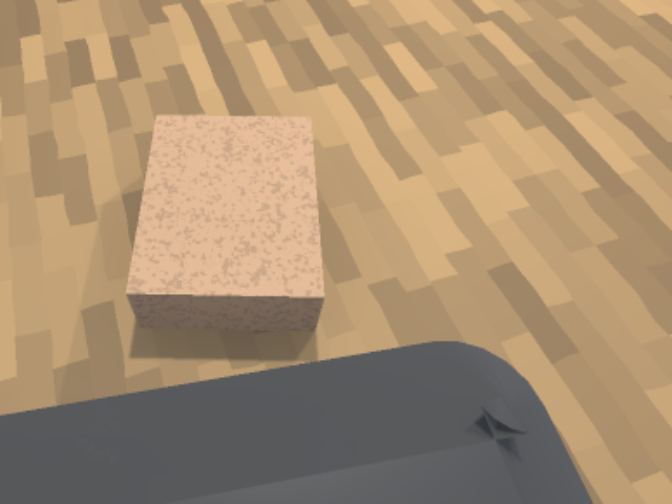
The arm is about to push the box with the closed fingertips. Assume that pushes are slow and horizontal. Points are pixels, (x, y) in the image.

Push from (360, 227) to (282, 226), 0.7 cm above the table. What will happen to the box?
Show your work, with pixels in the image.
In the image, it goes mostly left.
The center of mass is at (230, 216). Projected to the push's height, it's at (231, 225).
The push's line passes through the center of mass.
Pushing left, through the center of mass, slides it with almost no turn.
Answer: It slides along with almost no turn.
